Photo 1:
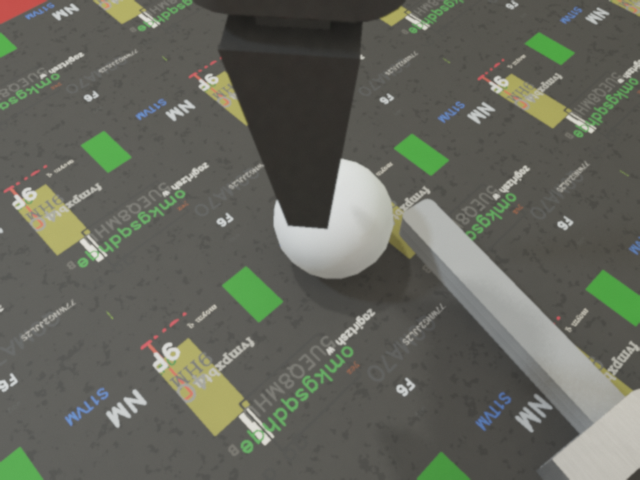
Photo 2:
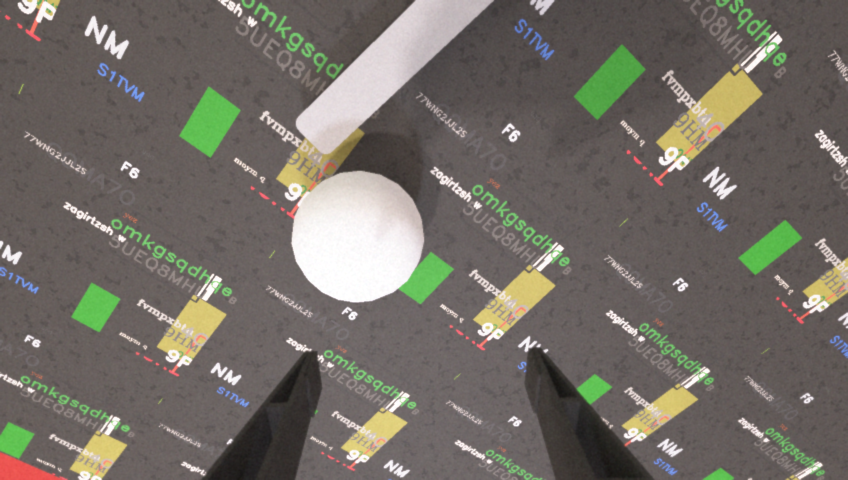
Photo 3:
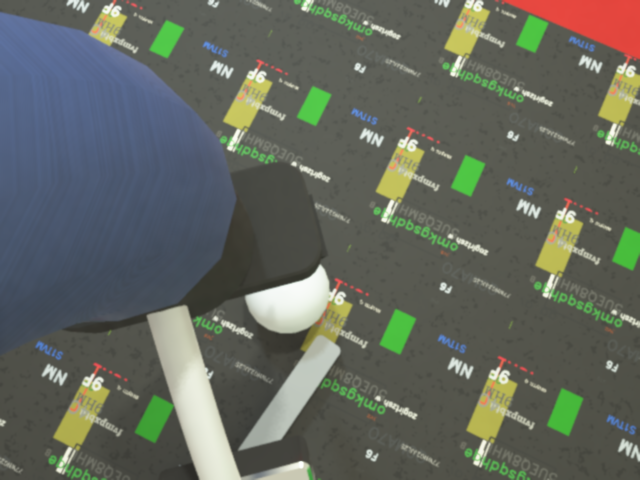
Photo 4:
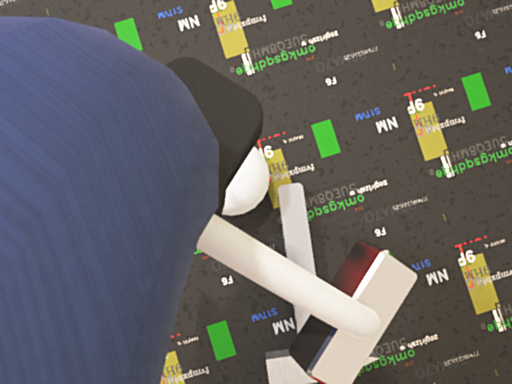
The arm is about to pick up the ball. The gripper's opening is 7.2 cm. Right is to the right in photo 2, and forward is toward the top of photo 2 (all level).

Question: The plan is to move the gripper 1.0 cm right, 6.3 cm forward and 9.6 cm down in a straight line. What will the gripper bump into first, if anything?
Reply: Nothing
